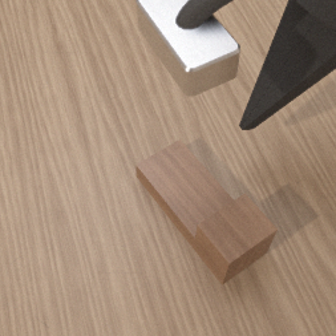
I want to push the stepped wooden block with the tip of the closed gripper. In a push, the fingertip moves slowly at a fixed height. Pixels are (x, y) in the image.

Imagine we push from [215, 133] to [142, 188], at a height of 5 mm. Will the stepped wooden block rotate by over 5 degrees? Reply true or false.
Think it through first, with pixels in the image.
In the image, it goes mostly left.
The center of mass is at [208, 214]. Projected to the push's height, it's at [207, 219].
The push's line passes above the center of mass.
Pushing left, above the center of mass, turns it counterclockwise.
Answer: true
